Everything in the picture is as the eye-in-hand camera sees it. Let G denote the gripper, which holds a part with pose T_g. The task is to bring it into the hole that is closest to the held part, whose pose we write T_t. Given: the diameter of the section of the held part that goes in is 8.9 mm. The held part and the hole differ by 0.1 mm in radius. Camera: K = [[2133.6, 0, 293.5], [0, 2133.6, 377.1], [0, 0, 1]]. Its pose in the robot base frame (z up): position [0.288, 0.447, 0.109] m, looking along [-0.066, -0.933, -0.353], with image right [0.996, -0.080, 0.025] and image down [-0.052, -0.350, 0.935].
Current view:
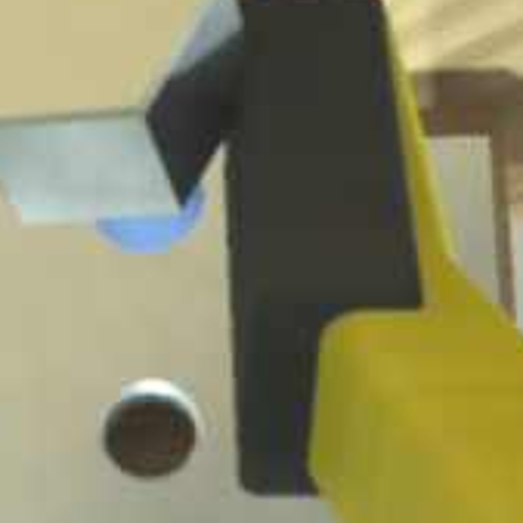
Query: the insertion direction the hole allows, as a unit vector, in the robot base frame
[-0.07, -1.00, 0.00]
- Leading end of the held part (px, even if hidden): [150, 205]
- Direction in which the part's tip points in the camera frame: [0.12, 0.35, 0.93]
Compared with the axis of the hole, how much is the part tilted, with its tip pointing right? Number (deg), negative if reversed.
5.9
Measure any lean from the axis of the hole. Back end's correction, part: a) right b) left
a
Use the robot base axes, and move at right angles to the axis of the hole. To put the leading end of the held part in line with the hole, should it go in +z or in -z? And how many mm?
+z, 3 mm
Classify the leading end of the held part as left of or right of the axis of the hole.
Right
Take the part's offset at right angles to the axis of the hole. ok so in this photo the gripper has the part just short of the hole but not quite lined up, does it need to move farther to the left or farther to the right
farther to the left
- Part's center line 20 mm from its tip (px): [97, 83]
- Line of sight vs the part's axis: 27.4°
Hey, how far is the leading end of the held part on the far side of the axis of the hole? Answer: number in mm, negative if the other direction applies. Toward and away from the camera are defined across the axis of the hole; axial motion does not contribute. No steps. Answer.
2
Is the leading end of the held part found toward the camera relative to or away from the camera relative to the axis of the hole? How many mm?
Away, 2 mm
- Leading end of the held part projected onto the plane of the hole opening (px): [185, 401]
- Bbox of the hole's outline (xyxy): [103, 388, 195, 475]
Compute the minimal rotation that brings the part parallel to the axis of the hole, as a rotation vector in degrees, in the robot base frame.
[0, 0, -6]
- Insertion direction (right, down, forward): [0.01, 0.35, 0.94]
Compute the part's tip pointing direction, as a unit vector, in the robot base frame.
[0.04, -1.00, 0.00]
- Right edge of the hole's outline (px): [195, 422]
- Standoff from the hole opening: 45 mm
